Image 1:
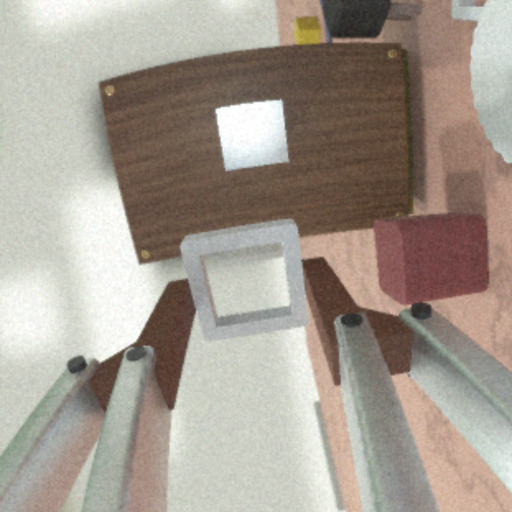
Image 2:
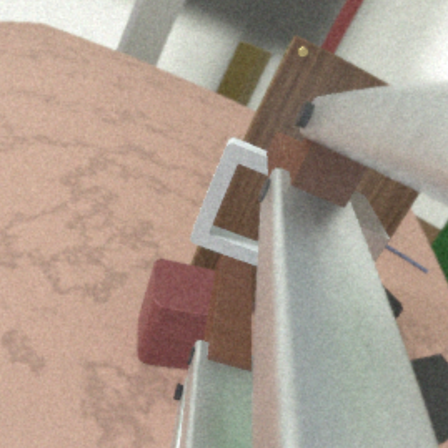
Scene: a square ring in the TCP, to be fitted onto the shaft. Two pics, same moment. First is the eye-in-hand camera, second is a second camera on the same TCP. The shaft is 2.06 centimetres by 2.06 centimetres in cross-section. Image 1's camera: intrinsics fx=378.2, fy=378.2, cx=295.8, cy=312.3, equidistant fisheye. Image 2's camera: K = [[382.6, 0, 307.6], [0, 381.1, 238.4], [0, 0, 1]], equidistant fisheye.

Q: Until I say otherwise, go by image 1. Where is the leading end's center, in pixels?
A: (247, 277)
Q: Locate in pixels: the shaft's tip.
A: (253, 135)
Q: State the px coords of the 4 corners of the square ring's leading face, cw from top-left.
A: (182, 235), (294, 217), (306, 315), (206, 331)
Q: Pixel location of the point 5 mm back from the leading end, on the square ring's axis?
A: (247, 284)
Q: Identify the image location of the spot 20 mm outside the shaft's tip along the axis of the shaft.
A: (254, 138)
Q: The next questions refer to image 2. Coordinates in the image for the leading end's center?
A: (260, 205)
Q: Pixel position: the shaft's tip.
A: (354, 251)
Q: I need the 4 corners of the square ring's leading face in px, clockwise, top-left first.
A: (230, 135), (333, 179), (286, 265), (191, 231)
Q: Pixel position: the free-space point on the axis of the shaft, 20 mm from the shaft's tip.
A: (366, 280)
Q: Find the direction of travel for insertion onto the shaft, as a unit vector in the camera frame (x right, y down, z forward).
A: [-0.09, -0.48, 0.87]
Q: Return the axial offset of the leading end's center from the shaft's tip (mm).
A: 13.9
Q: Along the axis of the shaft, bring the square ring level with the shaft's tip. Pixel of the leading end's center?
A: (261, 189)
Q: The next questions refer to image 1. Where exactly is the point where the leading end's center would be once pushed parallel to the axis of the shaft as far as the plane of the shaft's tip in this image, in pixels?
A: (246, 261)
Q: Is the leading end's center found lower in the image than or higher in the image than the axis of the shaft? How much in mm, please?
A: 43.5 mm lower
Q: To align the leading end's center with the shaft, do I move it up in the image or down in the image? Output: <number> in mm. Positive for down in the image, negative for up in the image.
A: -43.5
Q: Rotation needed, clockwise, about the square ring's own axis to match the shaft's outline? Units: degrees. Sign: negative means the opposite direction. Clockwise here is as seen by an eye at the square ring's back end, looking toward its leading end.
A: 0.4
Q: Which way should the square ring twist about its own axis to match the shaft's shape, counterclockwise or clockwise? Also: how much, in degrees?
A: 0.4 deg clockwise
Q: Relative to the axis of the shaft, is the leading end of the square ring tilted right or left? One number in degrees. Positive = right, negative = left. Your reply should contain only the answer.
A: 1.0
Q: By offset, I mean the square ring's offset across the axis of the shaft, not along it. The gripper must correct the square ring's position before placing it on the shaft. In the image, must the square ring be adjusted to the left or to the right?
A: To the right
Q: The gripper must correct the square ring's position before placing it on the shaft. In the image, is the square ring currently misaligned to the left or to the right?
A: To the left
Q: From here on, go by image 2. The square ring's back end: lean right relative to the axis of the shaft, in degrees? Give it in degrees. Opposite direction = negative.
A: 1.4
